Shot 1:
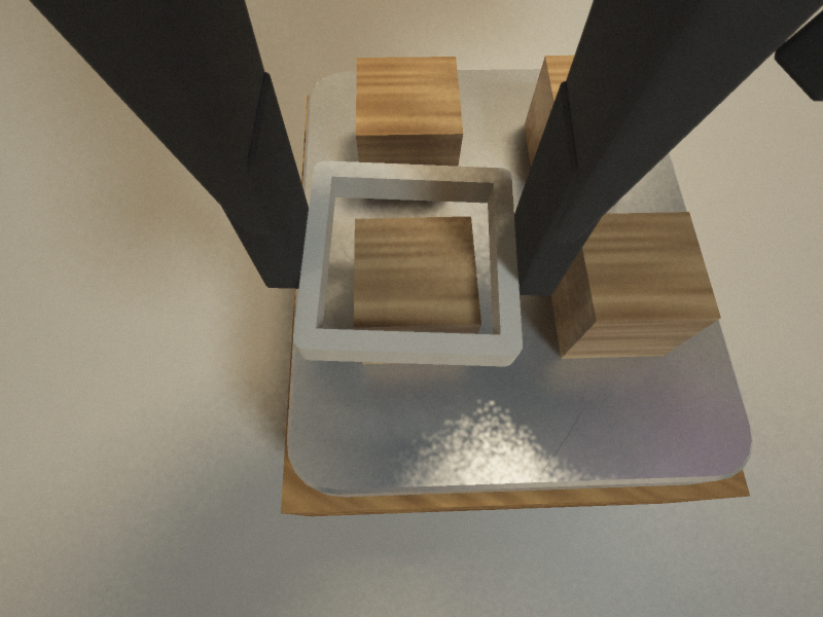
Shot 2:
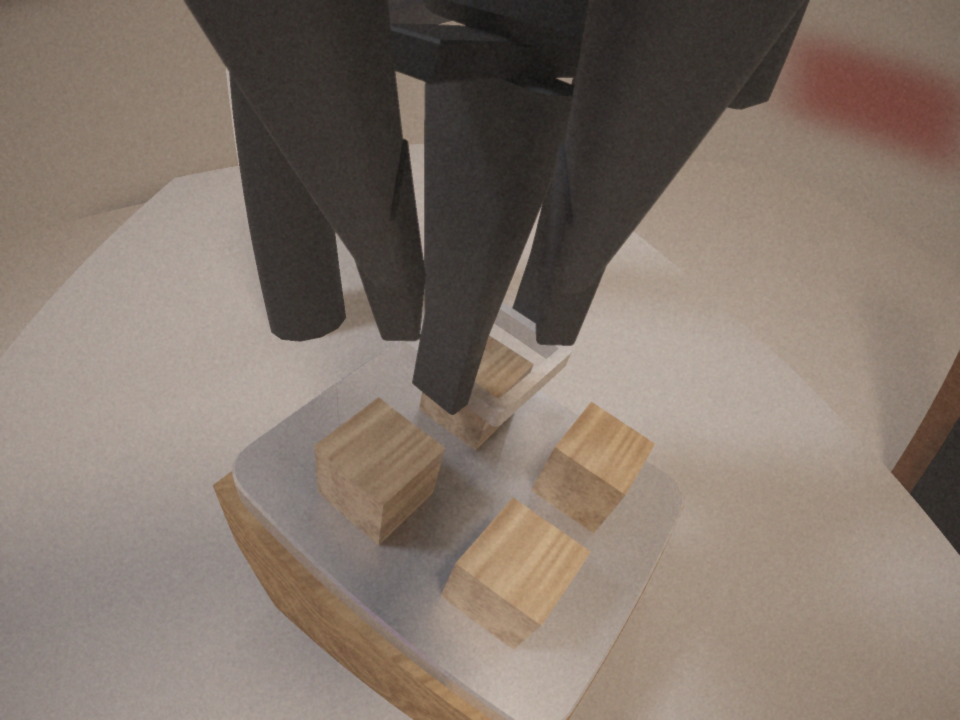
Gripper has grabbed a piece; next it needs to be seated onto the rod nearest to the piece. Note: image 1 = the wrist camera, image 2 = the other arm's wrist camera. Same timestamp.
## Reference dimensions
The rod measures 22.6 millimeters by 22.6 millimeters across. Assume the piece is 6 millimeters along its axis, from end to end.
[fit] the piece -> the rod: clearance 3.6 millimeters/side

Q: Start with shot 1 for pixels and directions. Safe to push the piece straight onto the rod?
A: Not yet. Roll the piece 3.4 degrees anticlockwise, as seen from its back end. Then slide it straight on.
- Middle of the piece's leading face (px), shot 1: (409, 267)
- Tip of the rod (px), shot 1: (415, 269)
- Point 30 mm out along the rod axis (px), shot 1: (420, 162)
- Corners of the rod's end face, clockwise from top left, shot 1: (354, 218), (471, 216), (481, 324), (353, 327)
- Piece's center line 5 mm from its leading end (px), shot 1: (410, 254)
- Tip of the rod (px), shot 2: (482, 362)
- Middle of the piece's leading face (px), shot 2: (485, 358)
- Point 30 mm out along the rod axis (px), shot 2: (507, 279)
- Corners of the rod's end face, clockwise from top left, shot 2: (428, 359), (474, 325), (533, 364), (492, 403)
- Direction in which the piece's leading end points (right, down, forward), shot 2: [-0.19, 0.70, 0.68]
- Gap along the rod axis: 0.6 mm
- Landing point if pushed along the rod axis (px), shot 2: (484, 360)
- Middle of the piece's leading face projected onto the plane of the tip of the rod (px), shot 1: (409, 269)
